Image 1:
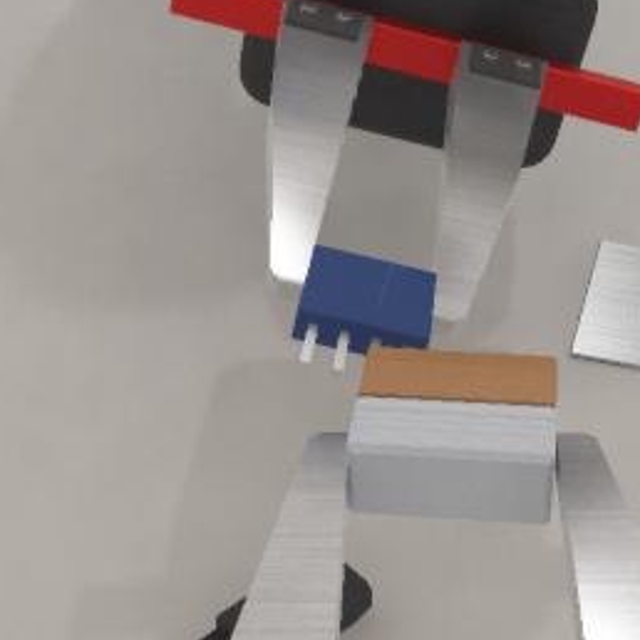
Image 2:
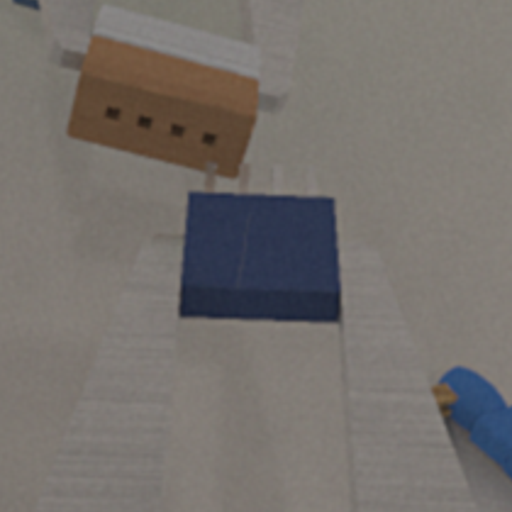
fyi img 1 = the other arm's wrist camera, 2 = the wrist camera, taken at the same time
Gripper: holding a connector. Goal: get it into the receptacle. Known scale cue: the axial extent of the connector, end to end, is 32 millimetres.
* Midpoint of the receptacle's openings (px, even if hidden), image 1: (461, 384)
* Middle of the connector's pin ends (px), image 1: (353, 377)
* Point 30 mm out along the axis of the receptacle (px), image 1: (473, 279)
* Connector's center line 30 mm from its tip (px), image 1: (371, 279)
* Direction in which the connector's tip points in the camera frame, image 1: [-0.06, 0.59, -0.81]
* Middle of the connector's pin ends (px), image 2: (260, 167)
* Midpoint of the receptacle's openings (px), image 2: (160, 127)
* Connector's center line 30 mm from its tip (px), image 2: (259, 294)
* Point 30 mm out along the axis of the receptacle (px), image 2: (138, 243)
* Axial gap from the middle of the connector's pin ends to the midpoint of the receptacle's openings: 0.002 m
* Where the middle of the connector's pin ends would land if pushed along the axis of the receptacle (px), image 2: (261, 161)
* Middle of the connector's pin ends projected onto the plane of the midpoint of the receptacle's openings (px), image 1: (351, 384)
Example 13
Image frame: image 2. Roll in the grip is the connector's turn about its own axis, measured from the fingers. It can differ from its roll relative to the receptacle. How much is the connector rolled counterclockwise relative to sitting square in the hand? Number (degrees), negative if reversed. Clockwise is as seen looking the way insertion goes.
0
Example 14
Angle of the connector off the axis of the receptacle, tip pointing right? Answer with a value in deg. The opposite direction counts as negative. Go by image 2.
-2
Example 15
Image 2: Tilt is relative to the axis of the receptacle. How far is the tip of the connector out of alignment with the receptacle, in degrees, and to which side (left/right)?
2 degrees, left
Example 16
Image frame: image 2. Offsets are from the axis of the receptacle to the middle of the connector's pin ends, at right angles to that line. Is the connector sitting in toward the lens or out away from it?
out
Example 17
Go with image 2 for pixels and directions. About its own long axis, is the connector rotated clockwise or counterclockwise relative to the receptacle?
Counterclockwise
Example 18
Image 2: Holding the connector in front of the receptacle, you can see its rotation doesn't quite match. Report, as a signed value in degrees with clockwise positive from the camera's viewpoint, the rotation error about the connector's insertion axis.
-14 degrees
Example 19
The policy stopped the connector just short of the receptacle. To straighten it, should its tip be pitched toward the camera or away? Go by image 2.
Its tip should be pitched away from the camera.
